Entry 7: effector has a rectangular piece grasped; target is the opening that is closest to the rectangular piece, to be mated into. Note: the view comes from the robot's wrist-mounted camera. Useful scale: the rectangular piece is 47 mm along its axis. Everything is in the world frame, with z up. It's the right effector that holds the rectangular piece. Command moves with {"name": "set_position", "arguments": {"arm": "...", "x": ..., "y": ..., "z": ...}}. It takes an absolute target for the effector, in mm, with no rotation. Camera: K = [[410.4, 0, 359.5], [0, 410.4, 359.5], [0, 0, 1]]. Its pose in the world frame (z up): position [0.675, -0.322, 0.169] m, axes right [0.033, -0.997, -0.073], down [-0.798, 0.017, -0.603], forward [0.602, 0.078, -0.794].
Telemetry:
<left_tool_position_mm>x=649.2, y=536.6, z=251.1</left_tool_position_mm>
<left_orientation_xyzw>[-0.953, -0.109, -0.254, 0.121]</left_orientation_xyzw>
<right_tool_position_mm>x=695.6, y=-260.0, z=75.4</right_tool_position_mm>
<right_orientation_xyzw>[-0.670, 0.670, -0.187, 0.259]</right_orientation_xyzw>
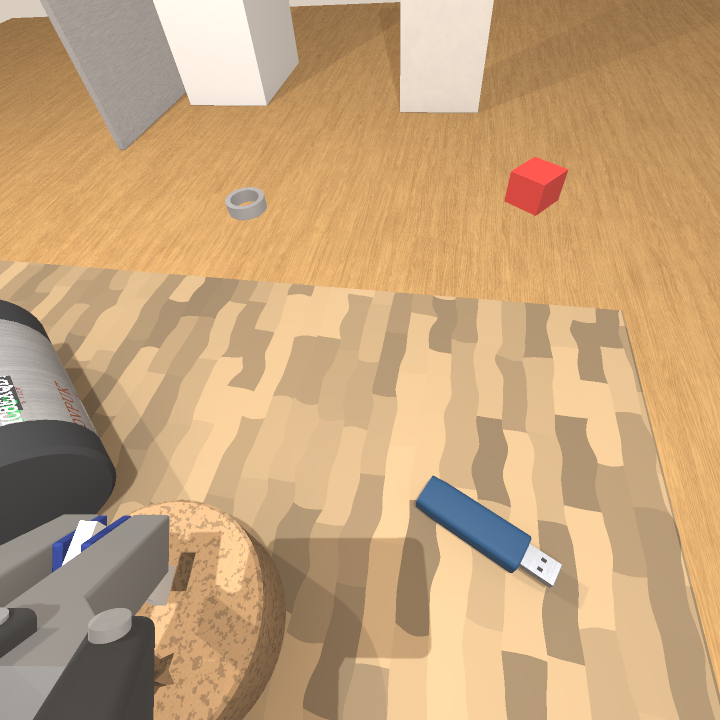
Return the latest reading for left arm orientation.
[-0.953, -0.109, -0.254, 0.121]
